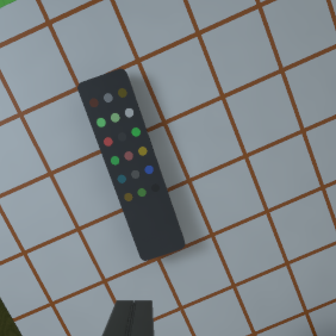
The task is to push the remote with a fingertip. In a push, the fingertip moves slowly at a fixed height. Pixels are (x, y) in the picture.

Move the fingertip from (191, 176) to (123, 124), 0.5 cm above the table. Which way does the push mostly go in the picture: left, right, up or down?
left

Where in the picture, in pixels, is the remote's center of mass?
(134, 169)

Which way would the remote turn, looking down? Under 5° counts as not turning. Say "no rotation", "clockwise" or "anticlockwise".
anticlockwise
